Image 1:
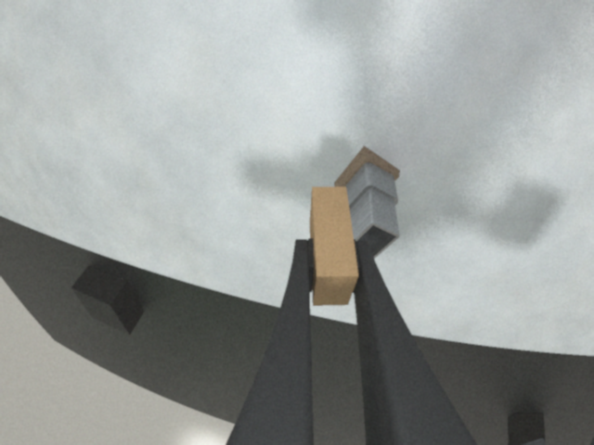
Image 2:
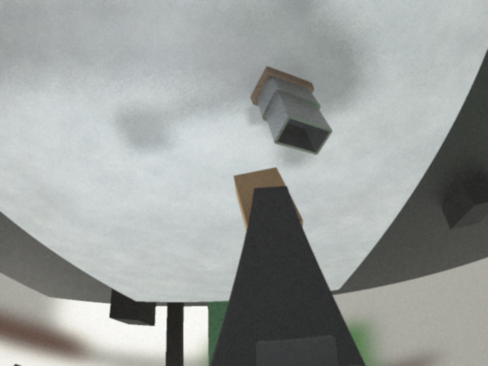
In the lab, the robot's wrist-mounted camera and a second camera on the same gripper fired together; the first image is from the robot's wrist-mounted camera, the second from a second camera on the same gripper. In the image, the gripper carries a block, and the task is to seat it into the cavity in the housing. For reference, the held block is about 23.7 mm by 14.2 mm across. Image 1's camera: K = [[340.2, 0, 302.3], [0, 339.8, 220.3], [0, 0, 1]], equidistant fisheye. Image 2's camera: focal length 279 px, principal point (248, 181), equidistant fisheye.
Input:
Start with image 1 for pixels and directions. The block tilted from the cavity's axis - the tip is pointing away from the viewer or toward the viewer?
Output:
toward
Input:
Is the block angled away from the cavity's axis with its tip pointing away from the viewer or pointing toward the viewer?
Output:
toward
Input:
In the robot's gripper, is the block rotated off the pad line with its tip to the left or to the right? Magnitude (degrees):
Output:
left, 2°
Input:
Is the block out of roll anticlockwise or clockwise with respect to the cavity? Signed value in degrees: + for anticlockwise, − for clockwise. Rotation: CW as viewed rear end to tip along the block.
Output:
26
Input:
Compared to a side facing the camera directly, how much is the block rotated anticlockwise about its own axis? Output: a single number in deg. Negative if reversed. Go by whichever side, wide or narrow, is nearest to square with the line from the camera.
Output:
-8
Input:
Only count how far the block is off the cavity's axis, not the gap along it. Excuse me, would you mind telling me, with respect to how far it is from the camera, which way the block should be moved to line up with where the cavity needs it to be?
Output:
Farther from the camera
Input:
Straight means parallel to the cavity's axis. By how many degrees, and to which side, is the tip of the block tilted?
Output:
6° to the left
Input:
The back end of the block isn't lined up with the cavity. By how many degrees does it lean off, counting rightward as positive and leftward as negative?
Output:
+6°
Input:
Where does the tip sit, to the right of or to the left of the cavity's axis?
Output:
left
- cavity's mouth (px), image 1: (370, 244)
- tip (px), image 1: (326, 205)
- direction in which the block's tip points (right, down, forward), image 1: [-0.02, -0.78, 0.63]
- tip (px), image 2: (256, 181)
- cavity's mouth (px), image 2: (303, 136)
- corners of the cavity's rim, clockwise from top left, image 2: (289, 118), (330, 131), (316, 152), (276, 141)
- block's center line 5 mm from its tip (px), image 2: (258, 187)
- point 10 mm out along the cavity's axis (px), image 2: (309, 148)
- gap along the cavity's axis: 2.9 mm
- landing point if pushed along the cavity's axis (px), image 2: (255, 178)
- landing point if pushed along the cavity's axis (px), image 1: (327, 201)
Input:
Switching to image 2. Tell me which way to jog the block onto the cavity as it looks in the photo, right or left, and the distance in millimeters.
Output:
Right, 31.5 millimeters
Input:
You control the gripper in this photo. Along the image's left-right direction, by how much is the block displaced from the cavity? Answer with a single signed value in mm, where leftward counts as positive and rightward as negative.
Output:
+31.5 mm
